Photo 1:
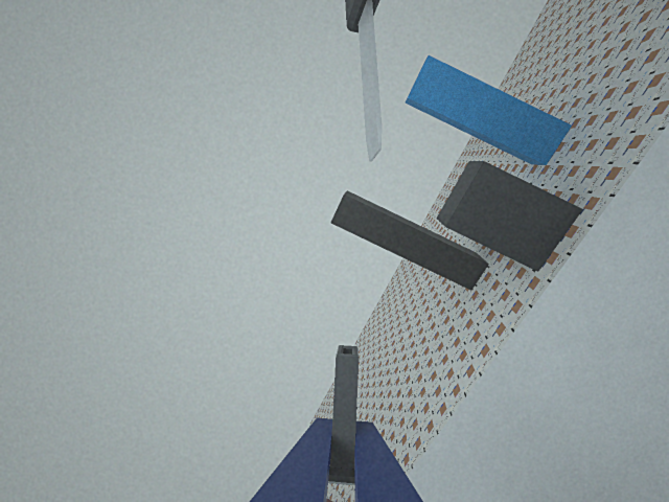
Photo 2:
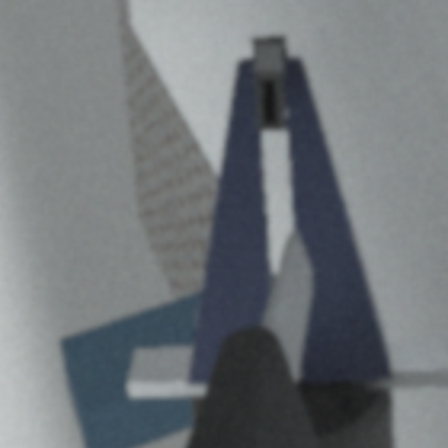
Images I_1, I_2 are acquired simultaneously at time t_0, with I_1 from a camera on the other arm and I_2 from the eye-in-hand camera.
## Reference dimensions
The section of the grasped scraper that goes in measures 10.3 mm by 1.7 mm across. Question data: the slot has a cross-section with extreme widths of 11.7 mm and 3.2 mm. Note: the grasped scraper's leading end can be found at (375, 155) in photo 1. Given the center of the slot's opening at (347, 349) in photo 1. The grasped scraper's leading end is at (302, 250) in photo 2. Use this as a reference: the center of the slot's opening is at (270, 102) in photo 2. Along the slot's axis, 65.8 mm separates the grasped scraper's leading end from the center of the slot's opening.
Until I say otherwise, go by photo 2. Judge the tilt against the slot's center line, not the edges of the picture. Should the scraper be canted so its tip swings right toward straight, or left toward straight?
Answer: Left
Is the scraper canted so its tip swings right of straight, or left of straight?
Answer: Right
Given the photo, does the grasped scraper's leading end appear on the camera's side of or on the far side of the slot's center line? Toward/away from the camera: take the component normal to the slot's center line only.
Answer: far side
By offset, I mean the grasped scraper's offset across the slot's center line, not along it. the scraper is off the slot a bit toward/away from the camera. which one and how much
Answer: away, 11 mm
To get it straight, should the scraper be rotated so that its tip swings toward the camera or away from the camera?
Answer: Toward the camera
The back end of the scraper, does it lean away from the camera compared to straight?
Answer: No
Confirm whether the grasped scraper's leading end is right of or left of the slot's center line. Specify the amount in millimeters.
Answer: 6 mm right
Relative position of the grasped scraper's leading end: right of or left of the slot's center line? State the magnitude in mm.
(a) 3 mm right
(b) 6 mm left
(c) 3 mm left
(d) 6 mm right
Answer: d
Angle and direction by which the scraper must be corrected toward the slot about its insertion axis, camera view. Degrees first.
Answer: 17.5° clockwise
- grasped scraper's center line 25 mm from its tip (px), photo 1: (370, 88)
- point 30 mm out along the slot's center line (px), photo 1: (351, 264)
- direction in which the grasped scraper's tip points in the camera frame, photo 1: [0.04, 0.98, -0.18]
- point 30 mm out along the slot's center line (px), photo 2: (269, 138)
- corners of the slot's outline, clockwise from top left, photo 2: (262, 80), (275, 80), (277, 123), (265, 123)
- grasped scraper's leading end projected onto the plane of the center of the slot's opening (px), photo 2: (295, 142)
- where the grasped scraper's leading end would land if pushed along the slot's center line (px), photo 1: (366, 358)
